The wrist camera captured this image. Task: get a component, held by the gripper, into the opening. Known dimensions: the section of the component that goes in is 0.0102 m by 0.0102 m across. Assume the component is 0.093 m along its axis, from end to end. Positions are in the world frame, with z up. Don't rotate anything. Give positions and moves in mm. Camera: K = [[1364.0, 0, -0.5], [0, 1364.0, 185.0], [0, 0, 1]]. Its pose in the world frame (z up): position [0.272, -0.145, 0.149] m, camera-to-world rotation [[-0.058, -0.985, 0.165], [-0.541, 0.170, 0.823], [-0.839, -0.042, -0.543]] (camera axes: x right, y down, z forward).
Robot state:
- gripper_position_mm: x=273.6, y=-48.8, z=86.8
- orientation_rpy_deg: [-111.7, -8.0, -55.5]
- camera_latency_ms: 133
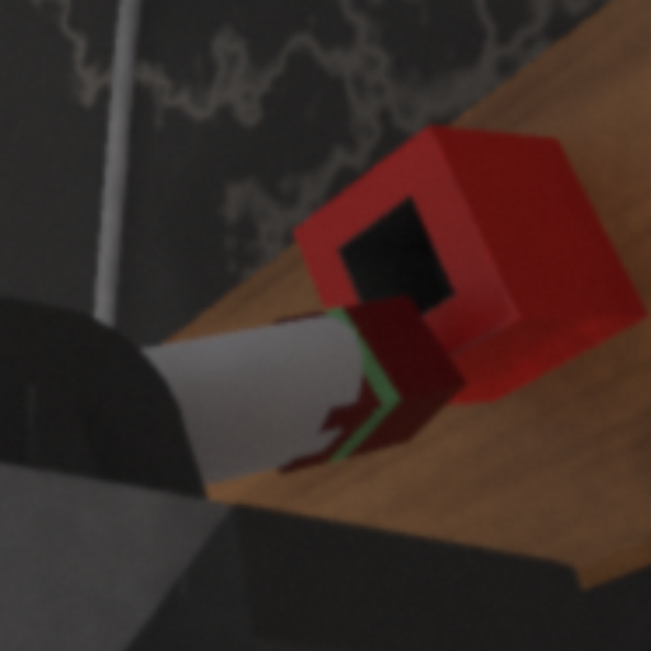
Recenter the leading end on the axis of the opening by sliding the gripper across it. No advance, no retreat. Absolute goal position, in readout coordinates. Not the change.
x=283.5, y=-45.4, z=86.8
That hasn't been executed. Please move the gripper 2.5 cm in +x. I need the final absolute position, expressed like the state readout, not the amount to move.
x=298.6, y=-48.8, z=86.8
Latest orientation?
[-111.7, -8.0, -55.5]
